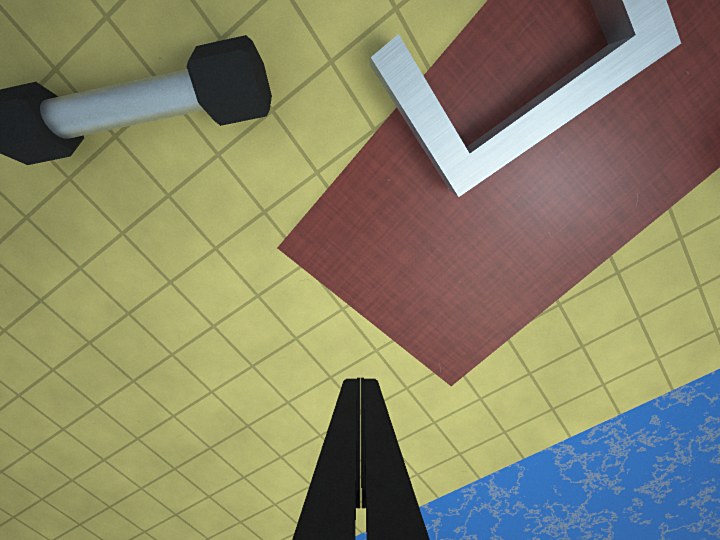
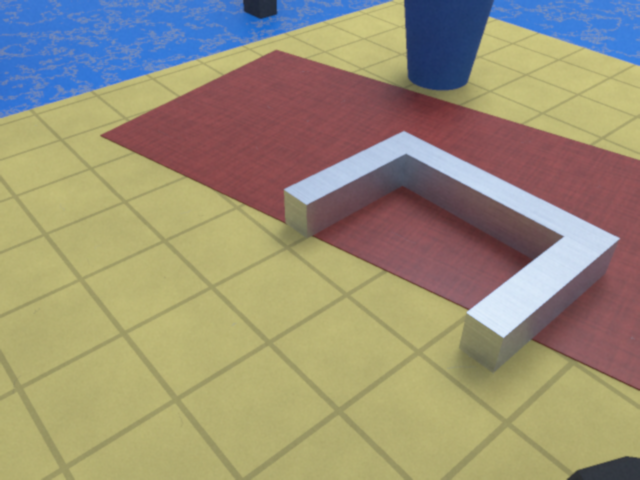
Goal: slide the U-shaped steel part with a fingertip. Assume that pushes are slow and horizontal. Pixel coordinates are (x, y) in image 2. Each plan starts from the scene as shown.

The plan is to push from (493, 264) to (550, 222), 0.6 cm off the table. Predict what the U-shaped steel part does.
It slides, and turns counterclockwise by about 15° (seen from above).

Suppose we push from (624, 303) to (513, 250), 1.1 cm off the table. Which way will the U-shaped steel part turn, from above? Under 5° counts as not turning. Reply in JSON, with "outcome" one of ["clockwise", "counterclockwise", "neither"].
{"outcome": "neither"}

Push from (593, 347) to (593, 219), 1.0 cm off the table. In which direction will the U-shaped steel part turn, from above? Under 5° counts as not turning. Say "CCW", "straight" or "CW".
CCW

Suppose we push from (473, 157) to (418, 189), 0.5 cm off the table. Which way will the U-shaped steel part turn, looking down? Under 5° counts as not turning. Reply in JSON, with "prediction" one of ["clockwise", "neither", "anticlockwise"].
{"prediction": "anticlockwise"}

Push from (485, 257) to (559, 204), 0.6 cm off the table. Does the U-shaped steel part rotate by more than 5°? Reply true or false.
true

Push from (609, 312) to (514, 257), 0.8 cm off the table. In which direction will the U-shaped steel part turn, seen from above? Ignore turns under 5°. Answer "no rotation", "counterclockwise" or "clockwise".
no rotation
